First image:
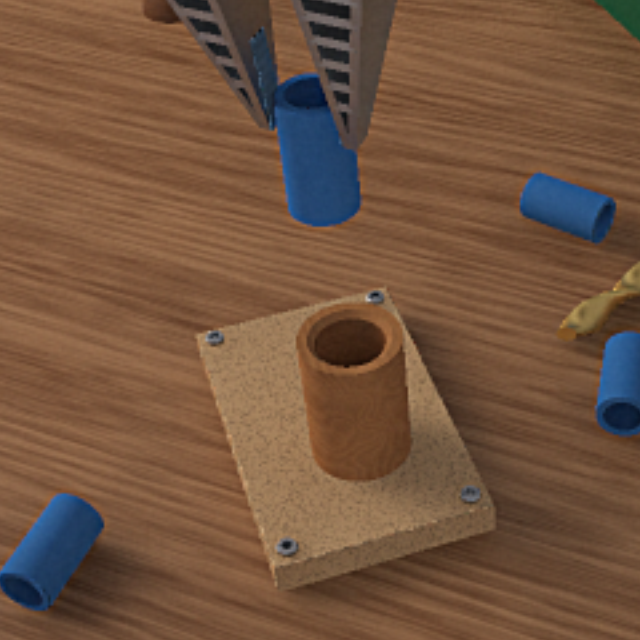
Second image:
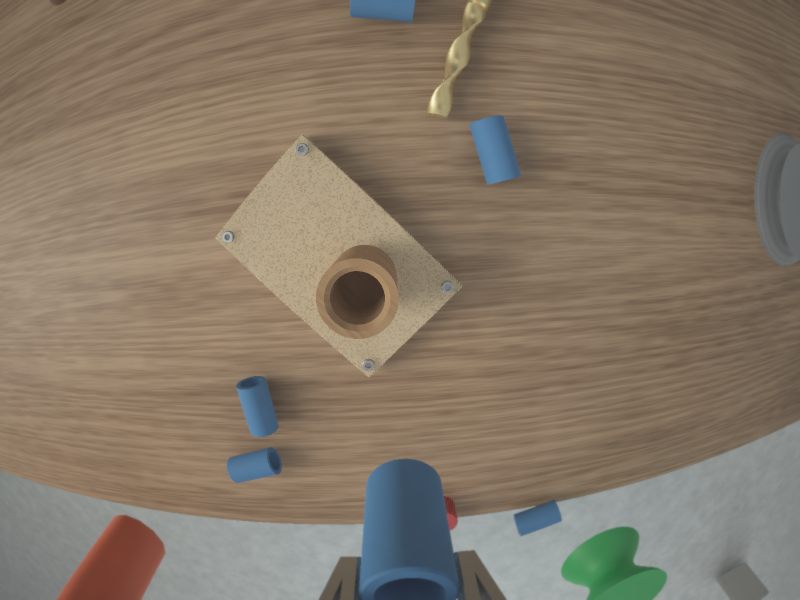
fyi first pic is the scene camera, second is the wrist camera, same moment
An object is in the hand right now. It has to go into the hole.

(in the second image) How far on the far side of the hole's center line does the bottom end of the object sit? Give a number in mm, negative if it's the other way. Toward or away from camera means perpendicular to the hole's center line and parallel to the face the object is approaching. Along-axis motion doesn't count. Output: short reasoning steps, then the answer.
The second image: tip at [404, 487], hole at [356, 299]
The first image: tip at [324, 203], hole at [349, 337]
Let g be the gap along the axis, d the offset away from the second image's camera, and s the offset to the right in the second image
s ≈ 17.9 mm
In the second image it looks 38.1 mm out along the axis: 0.26 g + 0.94 d - 0.23 s = 38.1
In the first image it looks 32.3 mm out along the axis: 0.74 g - 0.52 d - 0.43 s = 32.3
Solving: g = 71.7 mm, d = 25.1 mm
=> 25.1
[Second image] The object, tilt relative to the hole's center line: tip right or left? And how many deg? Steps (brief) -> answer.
Tip at [404, 487]
30 mm back along its center line: [409, 593]
If it were straight, that would be at [409, 593]
The difference has a component of 0.0 px left
At about 5.73 px/mm, that's 0.0 / 5.73 = 0.0 mm
Its tail end leans asin(0.0 / 30) = 0° that way
=> 0°
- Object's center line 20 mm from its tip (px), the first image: [316, 133]
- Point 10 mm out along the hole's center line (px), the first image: [346, 311]
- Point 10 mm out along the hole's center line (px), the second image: [354, 306]
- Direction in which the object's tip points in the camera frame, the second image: [-0.02, -0.25, 0.97]
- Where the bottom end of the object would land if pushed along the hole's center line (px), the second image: [398, 365]
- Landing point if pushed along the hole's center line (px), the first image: [349, 413]
